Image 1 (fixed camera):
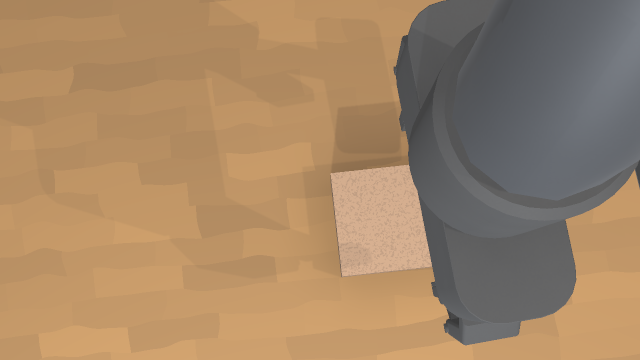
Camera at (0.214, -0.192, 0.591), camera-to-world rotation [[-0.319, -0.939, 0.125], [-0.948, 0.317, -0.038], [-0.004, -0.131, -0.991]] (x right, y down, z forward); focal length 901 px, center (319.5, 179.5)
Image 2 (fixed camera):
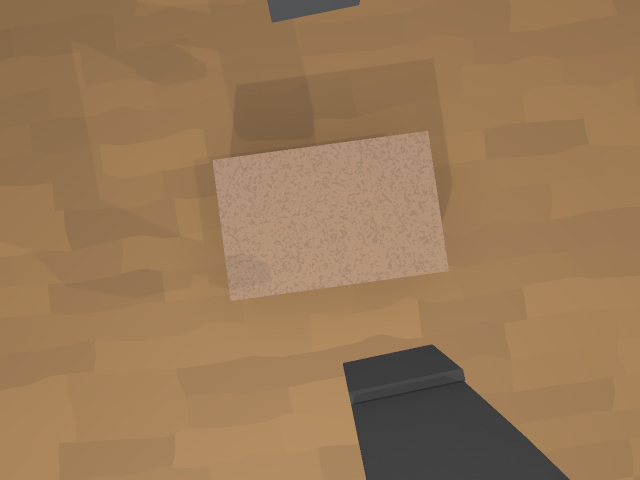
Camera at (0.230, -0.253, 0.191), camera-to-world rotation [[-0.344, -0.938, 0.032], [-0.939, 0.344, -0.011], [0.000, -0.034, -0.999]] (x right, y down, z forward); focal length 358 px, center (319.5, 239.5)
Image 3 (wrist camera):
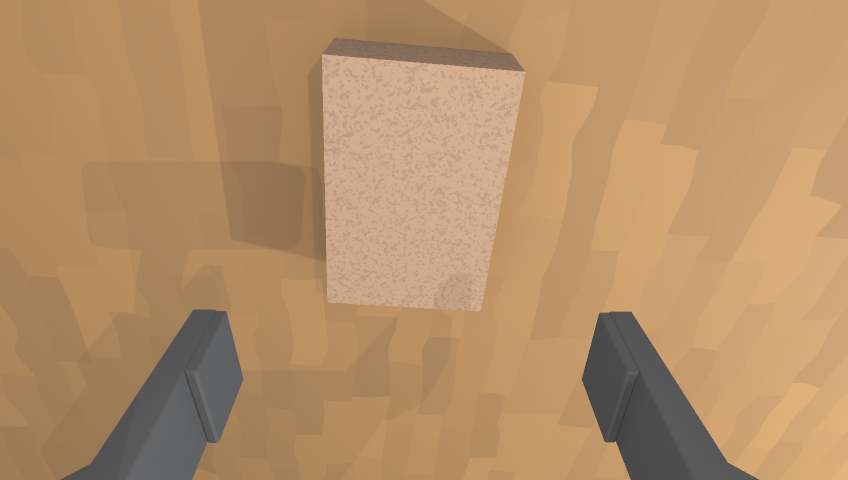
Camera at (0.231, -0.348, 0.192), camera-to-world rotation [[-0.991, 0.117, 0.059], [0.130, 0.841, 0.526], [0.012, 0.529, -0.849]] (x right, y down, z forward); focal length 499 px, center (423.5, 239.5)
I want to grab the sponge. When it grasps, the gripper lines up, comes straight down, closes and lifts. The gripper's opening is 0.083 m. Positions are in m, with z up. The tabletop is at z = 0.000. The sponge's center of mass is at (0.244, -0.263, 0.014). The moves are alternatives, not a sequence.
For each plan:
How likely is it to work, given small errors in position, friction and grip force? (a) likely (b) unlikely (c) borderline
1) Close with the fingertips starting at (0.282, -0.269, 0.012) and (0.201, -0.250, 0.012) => a
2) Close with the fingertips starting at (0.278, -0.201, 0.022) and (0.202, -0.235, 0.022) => b
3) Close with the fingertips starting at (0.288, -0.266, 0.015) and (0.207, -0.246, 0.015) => a
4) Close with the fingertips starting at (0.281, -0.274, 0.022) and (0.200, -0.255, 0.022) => a
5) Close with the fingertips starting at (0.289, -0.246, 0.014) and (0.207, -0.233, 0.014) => a
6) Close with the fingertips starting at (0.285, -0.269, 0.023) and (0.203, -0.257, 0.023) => a
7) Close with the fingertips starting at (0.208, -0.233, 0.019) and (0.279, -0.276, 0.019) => c
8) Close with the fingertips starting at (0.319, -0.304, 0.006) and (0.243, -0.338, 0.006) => b
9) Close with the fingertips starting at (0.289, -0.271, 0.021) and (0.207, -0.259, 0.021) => a
